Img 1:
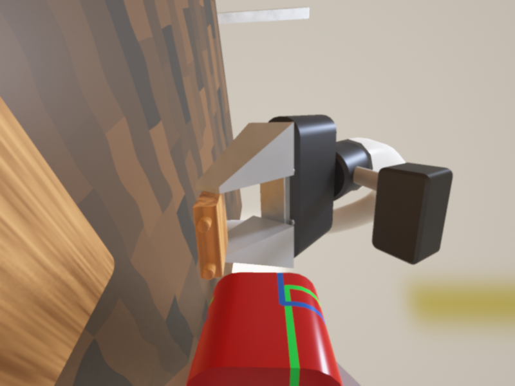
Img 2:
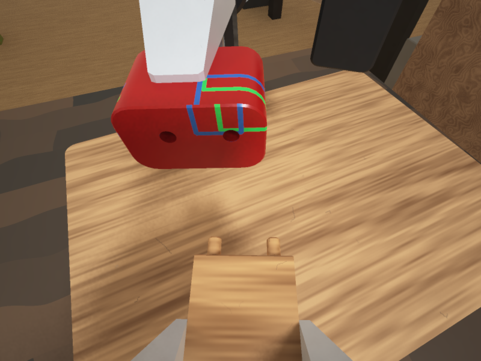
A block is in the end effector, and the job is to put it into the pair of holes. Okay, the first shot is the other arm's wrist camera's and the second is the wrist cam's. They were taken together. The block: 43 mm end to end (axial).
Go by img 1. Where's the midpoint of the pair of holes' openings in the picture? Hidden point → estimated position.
[273, 332]
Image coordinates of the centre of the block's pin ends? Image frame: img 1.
[205, 252]
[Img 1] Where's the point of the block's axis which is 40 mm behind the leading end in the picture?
[216, 215]
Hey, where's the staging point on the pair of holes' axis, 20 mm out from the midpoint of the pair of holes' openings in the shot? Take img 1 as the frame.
[272, 291]
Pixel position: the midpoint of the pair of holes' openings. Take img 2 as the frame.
[199, 136]
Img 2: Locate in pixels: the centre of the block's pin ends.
[244, 237]
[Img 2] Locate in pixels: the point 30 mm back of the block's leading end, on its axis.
[242, 337]
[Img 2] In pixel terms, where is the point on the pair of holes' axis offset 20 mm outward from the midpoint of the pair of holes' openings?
[192, 189]
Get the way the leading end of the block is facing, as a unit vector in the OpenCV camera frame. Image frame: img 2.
[0.01, -0.88, 0.48]
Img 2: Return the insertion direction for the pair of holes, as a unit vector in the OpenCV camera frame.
[0.00, -0.84, 0.55]
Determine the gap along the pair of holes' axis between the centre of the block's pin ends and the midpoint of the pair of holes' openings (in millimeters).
24.6 mm
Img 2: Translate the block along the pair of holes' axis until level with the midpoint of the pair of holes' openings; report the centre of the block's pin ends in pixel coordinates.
[244, 179]
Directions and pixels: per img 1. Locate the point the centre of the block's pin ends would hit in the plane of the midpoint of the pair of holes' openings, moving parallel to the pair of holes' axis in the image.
[187, 293]
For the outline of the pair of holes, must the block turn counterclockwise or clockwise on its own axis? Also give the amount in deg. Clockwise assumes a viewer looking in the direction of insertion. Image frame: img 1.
Counterclockwise, 2°
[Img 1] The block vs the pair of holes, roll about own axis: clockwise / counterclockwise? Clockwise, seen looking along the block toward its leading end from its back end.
Clockwise
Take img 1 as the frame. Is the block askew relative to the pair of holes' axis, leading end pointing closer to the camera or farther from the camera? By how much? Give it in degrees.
Closer, 1°
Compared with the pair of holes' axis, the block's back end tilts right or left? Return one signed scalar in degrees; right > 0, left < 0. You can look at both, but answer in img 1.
-4
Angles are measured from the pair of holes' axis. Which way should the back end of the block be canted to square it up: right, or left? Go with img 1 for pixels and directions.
It should be canted right.
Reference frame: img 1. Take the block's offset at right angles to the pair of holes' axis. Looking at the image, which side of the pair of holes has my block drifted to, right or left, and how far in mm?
Left, 27.7 mm
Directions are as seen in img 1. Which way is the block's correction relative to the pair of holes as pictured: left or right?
Right
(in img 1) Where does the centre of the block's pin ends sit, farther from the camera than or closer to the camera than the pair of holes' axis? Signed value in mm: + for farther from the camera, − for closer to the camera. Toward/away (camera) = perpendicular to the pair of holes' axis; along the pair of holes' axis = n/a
-9.0
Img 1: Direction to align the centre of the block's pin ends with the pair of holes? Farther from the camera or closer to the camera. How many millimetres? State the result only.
Farther, 9.0 mm
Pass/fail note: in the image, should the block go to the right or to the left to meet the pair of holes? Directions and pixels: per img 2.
To the left
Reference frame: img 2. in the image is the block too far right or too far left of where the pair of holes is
too far right
